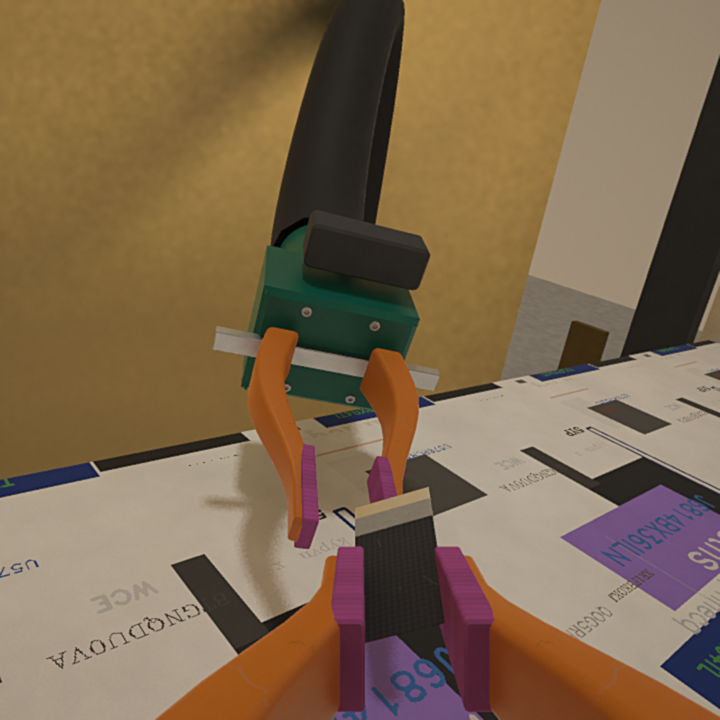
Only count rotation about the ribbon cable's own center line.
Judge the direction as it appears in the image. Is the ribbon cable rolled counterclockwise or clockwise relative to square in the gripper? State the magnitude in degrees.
Counterclockwise, 20°
